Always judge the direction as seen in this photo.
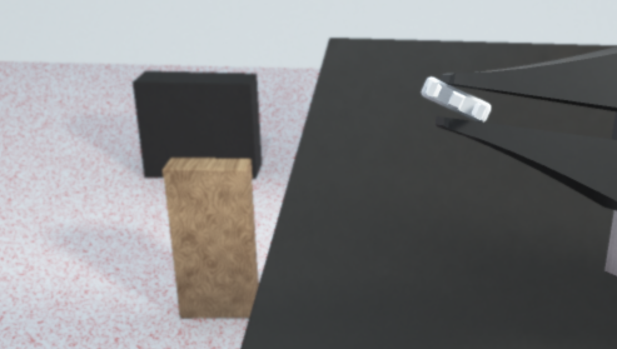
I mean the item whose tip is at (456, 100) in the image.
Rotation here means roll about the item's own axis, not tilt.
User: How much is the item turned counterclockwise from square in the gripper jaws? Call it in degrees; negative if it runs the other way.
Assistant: -17
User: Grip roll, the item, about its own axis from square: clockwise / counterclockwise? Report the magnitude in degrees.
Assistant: 17 degrees clockwise
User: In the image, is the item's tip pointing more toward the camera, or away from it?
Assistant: Toward
